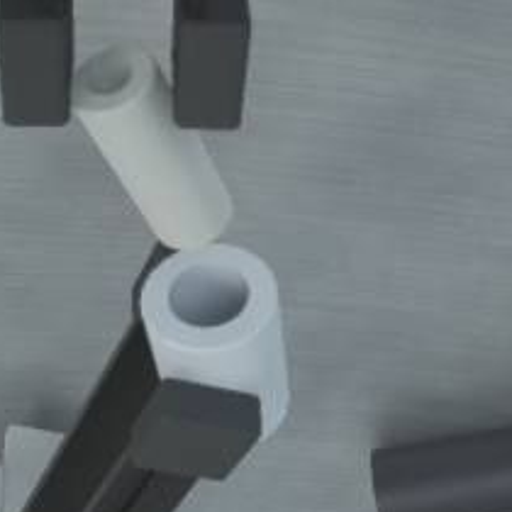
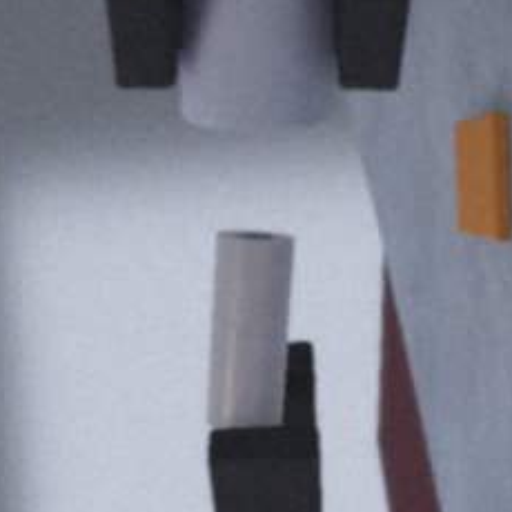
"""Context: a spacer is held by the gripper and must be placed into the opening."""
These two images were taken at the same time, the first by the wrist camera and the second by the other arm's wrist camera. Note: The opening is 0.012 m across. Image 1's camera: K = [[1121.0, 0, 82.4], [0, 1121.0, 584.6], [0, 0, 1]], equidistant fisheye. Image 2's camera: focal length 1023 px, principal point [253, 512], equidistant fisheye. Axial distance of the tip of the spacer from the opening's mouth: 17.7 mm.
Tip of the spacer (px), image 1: [192, 215]
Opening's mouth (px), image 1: [208, 294]
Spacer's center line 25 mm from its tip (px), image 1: [120, 94]
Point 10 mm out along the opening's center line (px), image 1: [199, 250]
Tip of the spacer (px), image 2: [255, 235]
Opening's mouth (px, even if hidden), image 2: [257, 113]
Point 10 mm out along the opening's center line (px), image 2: [257, 184]
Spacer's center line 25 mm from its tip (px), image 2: [244, 405]
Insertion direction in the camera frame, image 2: [0.00, -0.82, -0.58]
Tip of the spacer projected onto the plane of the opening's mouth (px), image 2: [255, 113]
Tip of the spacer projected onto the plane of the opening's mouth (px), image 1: [209, 295]
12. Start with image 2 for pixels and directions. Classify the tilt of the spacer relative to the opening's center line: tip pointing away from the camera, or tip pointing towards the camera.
Away
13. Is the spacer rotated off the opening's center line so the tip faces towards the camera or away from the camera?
Away
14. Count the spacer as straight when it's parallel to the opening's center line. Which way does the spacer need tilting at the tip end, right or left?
Left
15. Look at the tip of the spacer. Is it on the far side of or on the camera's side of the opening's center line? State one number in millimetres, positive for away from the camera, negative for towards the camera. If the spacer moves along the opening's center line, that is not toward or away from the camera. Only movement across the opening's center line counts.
0
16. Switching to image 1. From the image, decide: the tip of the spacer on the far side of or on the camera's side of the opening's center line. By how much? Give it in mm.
0 mm
